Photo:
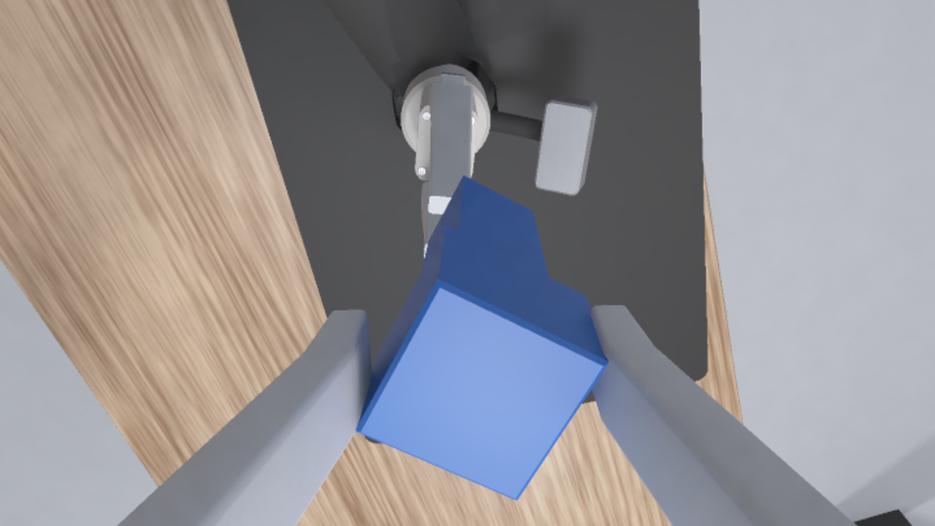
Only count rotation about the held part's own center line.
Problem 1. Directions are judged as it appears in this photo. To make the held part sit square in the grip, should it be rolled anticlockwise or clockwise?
anticlockwise
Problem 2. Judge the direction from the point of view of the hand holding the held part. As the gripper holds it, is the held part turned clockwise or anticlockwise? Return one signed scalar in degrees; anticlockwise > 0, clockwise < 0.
-29
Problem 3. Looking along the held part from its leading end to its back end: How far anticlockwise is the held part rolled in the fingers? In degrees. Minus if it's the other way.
29
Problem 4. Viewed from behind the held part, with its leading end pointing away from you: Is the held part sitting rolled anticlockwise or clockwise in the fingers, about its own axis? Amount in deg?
29° clockwise
